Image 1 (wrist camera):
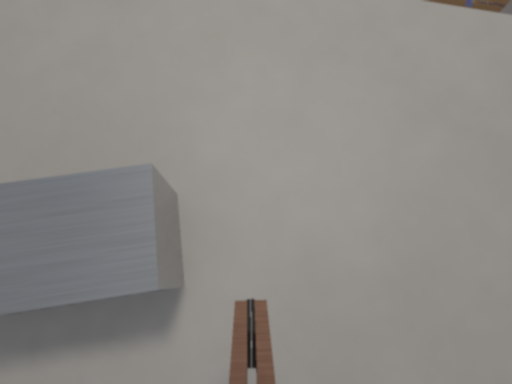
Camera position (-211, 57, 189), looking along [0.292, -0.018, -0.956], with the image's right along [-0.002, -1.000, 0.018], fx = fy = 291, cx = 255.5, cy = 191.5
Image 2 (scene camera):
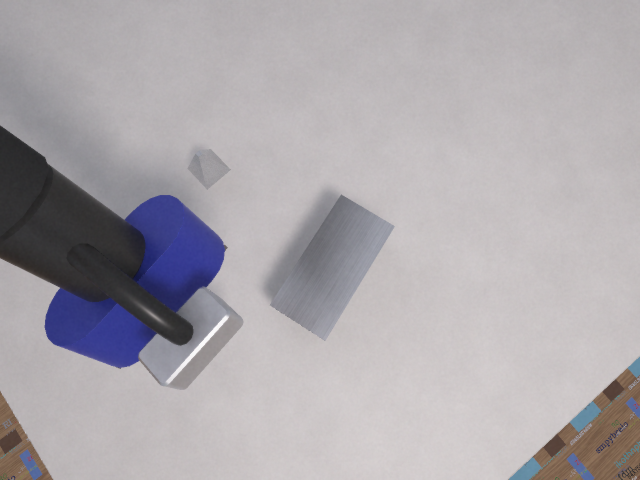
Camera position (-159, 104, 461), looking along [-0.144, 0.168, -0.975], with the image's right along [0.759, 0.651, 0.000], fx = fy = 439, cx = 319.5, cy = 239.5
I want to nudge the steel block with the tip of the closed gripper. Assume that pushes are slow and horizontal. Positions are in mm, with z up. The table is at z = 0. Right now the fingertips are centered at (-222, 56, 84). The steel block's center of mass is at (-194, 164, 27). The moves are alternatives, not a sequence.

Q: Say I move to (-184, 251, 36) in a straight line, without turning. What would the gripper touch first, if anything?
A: The steel block

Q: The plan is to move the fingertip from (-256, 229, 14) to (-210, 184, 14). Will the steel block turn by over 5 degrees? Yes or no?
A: Yes

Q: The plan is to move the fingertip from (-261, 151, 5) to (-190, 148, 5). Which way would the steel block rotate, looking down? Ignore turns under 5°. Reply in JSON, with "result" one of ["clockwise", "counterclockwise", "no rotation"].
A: {"result": "counterclockwise"}

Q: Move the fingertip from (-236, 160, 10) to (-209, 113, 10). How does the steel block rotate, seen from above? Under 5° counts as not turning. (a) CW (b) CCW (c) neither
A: b

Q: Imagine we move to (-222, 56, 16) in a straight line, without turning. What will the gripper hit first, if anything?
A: Nothing

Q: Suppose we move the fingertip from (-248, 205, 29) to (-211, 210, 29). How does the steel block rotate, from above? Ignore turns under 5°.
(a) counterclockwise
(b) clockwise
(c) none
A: b

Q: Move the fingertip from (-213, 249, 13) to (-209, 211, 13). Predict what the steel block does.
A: It slides along with almost no turn.

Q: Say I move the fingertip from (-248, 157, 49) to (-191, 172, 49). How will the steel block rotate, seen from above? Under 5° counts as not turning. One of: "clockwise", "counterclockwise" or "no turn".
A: clockwise

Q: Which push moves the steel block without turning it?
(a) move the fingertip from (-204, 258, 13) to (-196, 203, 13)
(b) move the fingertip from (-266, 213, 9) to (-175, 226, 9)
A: (a)
